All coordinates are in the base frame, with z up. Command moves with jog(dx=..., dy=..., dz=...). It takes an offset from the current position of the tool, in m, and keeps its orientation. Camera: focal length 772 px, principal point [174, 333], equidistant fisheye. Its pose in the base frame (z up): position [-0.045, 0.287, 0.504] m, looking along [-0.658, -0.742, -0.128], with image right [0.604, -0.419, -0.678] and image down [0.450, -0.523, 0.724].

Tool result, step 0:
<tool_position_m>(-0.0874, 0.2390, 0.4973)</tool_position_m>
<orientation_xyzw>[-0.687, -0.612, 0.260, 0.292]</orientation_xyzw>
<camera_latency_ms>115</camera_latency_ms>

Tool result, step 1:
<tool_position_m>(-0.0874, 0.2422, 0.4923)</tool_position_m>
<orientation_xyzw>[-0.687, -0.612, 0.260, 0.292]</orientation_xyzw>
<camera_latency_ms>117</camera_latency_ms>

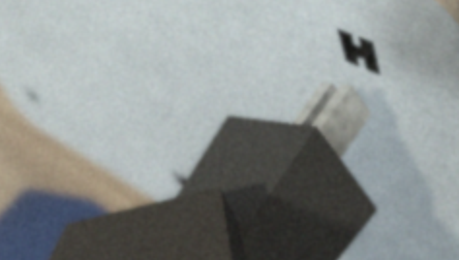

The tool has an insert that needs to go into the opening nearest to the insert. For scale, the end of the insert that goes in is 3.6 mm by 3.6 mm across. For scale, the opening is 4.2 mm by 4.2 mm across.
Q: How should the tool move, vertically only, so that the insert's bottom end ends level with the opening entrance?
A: jog(dx=0.0000, dy=0.0000, dz=-0.0047)
